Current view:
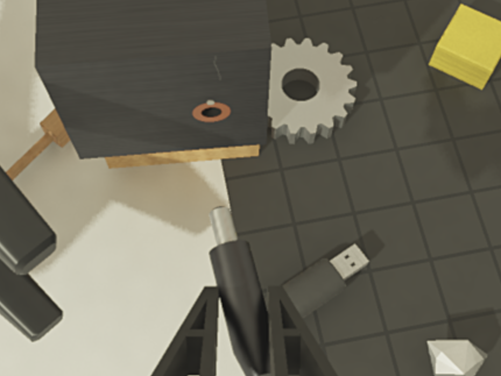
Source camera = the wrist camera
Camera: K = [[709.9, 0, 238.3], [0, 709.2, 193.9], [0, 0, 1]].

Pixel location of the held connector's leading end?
(218, 209)
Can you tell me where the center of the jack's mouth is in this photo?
(211, 112)
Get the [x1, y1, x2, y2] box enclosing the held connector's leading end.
[211, 205, 226, 213]
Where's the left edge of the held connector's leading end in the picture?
(211, 211)
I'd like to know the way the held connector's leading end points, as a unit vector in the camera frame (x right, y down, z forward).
[-0.24, -0.88, 0.42]
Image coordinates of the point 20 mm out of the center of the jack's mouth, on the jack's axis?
(216, 176)
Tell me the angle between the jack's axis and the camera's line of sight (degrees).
60
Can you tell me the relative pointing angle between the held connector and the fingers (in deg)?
42
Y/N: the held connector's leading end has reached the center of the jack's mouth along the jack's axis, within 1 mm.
no
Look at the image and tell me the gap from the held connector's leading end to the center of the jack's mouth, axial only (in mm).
32.8
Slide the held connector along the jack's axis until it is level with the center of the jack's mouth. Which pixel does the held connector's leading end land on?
(209, 97)
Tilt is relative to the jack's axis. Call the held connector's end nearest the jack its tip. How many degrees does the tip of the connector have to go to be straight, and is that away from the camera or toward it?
2°, toward the camera
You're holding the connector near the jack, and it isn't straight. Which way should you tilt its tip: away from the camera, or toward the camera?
toward
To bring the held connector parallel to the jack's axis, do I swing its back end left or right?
left
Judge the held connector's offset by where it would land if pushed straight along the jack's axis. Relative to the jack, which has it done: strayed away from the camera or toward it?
toward
